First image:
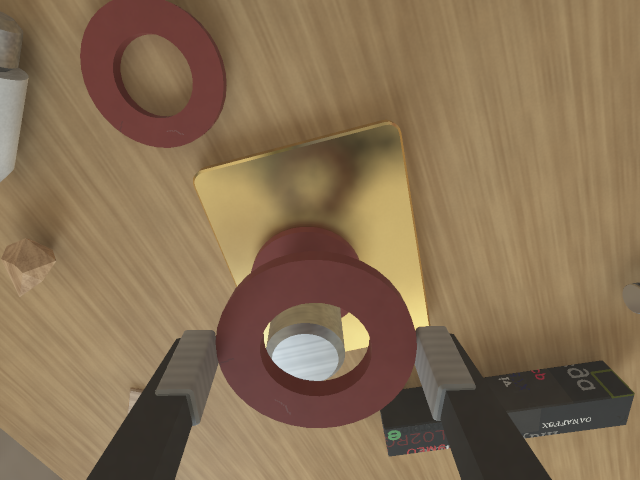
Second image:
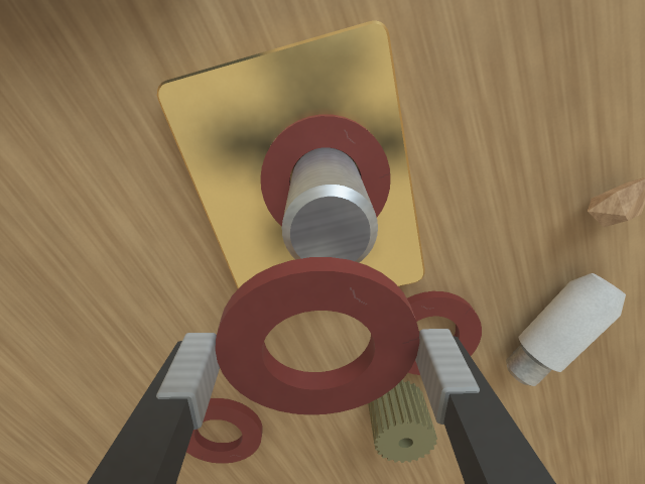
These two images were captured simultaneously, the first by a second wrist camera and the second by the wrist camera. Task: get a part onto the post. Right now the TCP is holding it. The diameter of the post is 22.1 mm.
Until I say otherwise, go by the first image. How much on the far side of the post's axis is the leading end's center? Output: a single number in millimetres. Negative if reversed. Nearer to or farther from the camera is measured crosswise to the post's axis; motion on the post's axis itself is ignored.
-18
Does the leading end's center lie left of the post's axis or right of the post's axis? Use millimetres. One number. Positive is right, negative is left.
3
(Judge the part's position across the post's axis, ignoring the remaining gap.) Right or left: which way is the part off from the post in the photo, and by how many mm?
Right, 3 mm
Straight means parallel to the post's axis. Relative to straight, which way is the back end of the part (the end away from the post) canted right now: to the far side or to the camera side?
Camera side
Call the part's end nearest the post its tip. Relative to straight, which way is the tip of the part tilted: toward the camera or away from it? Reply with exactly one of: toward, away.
away
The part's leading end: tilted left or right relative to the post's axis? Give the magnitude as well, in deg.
right, 2.3°
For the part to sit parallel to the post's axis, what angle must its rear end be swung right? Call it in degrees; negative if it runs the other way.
2.3
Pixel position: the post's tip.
(305, 360)
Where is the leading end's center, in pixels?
(316, 338)
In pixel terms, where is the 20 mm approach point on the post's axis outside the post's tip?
(303, 425)
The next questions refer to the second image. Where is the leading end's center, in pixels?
(317, 336)
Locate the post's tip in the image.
(330, 234)
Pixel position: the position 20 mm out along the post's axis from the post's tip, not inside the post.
(334, 281)
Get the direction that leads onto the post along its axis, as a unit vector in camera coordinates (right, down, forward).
[-0.02, -0.44, 0.90]
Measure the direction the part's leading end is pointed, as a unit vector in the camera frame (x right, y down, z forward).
[-0.06, -0.52, 0.85]
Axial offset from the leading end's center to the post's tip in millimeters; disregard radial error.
13 mm
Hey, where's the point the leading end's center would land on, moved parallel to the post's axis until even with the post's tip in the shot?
(317, 302)
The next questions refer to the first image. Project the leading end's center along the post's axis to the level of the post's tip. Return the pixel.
(315, 304)
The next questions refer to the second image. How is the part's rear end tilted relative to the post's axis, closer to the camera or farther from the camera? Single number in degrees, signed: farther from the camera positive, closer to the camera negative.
5.7
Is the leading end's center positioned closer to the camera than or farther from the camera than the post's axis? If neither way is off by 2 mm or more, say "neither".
farther
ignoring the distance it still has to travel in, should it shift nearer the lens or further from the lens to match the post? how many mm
nearer the lens, 18 mm
